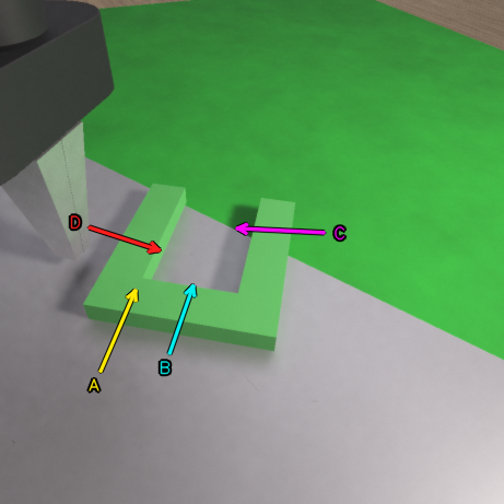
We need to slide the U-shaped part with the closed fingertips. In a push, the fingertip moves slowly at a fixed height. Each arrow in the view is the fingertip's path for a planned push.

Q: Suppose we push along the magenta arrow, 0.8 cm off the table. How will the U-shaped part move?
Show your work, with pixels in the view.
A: The push goes from (323, 232) to (237, 228).
In the view, it goes mostly left.
The center of mass is at (200, 263).
The push's line passes above the center of mass.
Pushing left, above the center of mass, turns it counterclockwise.
Answer: It slides, and turns counterclockwise by about 15° (seen from above).
